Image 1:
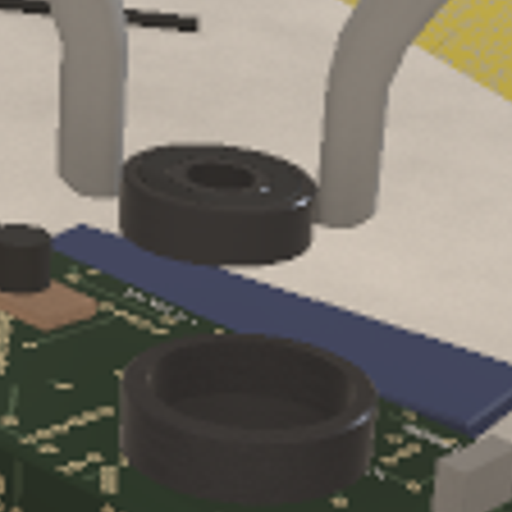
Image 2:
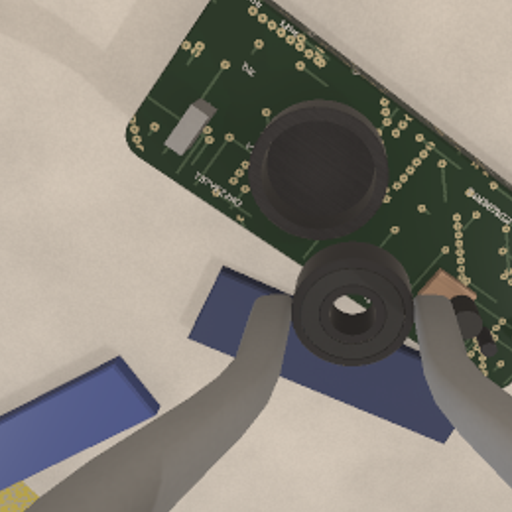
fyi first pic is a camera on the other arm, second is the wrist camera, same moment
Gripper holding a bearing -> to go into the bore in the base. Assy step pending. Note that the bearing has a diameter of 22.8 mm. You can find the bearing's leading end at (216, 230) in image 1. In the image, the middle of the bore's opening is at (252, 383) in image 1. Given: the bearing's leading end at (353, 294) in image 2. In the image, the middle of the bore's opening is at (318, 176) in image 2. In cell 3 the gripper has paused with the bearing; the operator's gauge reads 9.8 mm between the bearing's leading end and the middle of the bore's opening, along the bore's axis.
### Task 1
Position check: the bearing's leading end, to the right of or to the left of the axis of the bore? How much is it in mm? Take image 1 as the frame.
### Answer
Left, 5.4 mm
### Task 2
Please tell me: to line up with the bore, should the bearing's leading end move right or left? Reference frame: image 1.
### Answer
Right
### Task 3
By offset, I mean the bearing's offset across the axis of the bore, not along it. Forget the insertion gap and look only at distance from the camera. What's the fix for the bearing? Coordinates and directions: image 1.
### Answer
Move it toward the camera.
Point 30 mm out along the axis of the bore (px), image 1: (272, 136)
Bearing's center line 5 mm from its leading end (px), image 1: (219, 191)
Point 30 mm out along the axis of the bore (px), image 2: (304, 241)
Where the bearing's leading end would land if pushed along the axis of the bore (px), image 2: (353, 269)
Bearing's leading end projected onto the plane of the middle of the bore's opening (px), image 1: (211, 304)
